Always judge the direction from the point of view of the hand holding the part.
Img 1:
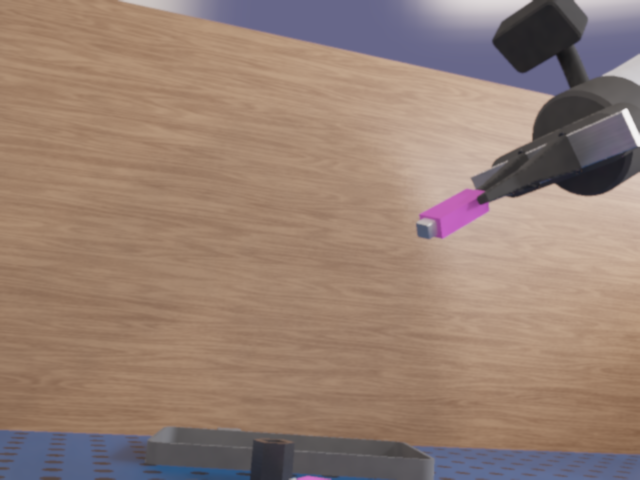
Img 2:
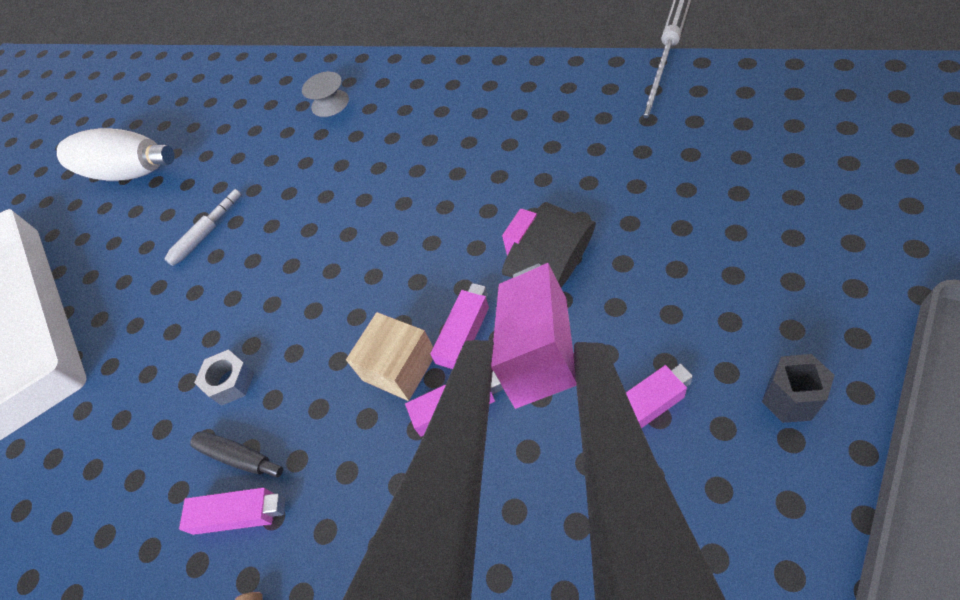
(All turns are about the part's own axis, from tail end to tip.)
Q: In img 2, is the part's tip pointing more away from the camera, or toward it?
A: Away
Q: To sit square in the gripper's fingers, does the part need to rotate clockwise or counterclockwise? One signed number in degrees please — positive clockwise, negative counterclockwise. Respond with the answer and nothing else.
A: 26
